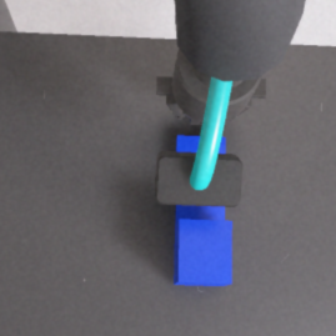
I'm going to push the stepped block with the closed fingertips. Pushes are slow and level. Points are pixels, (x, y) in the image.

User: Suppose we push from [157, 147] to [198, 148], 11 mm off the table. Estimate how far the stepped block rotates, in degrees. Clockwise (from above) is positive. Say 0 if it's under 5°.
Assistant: 18
